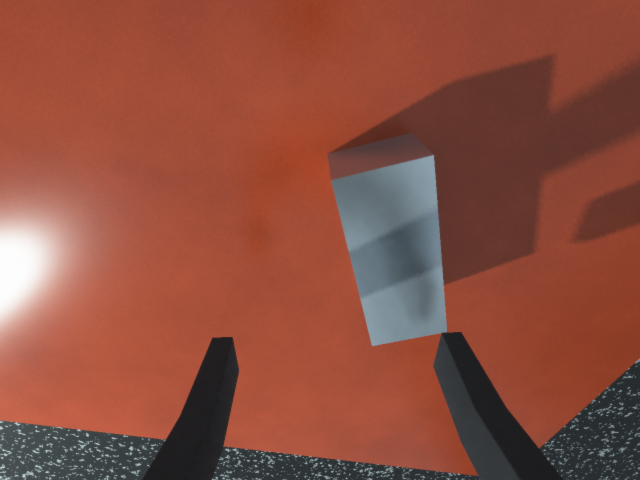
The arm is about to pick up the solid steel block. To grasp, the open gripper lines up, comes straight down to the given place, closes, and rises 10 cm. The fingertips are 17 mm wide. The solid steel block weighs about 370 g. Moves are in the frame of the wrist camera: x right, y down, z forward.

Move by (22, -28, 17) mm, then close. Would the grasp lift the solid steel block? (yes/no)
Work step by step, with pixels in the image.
Open fingertips: (304, 266) and (479, 263)
Their height above the table: 7 mm
Way in: clear.
The fingers overlap it by 17 mm from their tips.
Width at the pads: 32 mm
Once gripped, the pads press on it about 5° from head-on.
Weight: about 370 g
Center of mass: (390, 247), 12 mm horizontally from the middle of where it's gripped
The pads can hold that.
Answer: yes
